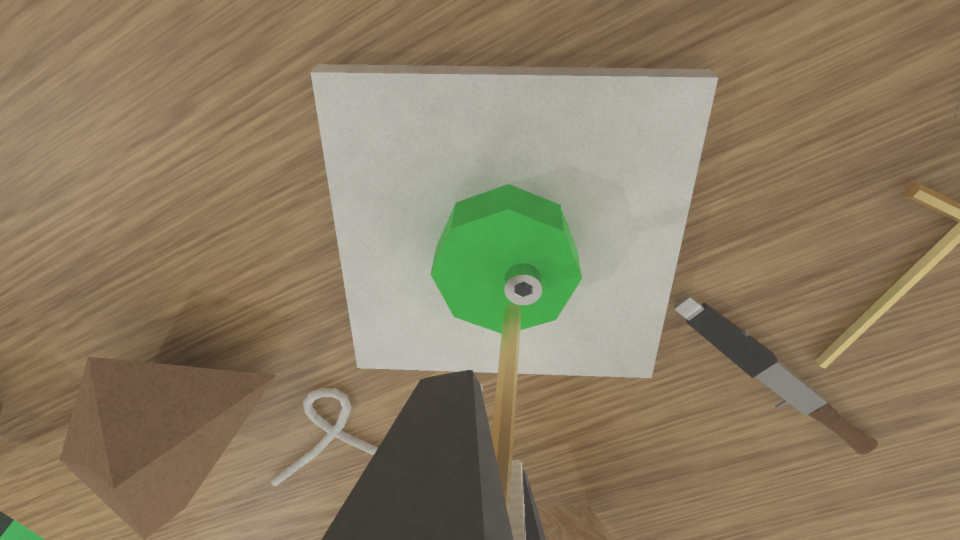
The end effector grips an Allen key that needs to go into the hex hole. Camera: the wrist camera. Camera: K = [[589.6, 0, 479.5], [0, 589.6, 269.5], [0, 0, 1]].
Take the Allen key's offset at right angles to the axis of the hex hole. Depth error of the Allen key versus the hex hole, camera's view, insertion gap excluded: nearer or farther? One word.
farther

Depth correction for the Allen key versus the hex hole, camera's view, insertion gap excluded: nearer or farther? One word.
nearer

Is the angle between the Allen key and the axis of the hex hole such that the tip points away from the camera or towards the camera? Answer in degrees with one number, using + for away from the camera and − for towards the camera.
-1

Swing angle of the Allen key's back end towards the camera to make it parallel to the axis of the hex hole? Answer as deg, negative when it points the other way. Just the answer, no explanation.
+1

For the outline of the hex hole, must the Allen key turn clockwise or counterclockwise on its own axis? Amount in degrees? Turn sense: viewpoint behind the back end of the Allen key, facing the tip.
Clockwise, 16 degrees

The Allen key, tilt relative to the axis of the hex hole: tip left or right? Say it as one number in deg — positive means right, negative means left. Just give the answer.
+3

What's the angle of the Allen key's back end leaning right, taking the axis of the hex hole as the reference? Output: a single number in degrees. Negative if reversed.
-3
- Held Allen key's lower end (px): (512, 309)
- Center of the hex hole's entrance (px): (523, 290)
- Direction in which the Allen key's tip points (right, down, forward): [0.10, -0.57, 0.81]
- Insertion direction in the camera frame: [0.05, -0.56, 0.83]
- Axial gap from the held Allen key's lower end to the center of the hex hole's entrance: 0.006 m
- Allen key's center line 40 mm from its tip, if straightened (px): (512, 430)
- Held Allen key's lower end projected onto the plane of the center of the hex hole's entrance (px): (512, 295)
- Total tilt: 3 degrees
